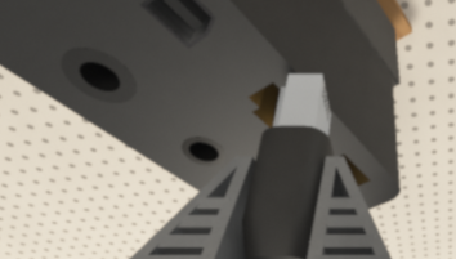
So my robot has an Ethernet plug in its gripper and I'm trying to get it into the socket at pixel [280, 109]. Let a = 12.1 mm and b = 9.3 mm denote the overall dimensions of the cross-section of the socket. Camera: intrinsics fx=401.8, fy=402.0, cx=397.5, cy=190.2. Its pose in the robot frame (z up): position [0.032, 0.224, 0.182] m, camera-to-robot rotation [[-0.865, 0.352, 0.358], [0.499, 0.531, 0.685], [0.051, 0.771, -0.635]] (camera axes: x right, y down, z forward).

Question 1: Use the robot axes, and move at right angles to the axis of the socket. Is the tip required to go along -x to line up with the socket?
No

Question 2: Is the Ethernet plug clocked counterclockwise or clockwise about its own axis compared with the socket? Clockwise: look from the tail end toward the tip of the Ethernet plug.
Clockwise

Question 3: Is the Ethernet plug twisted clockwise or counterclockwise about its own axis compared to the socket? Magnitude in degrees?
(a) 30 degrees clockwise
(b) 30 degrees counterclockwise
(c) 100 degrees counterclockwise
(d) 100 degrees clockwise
a

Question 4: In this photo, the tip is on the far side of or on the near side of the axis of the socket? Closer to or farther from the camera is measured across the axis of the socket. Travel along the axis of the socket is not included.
Near side

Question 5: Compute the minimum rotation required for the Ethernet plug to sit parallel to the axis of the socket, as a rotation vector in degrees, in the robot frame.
[6, -7, 0]

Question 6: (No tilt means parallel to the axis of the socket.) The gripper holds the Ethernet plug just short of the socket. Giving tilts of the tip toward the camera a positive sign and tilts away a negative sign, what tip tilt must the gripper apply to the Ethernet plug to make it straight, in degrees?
-9°

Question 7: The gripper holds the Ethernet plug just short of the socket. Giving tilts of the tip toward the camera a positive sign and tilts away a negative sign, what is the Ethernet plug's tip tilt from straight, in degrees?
+9°

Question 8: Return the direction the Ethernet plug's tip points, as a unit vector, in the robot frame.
[-0.11, -0.10, -0.99]
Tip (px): [311, 94]
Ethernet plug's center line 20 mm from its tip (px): [298, 175]
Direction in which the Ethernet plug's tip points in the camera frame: [0.00, -0.85, 0.52]
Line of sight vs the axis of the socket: 41 degrees
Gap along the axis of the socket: 2.0 mm
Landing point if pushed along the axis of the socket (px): [311, 88]
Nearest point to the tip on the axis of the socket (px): [279, 115]
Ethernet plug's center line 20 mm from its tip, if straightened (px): [301, 165]
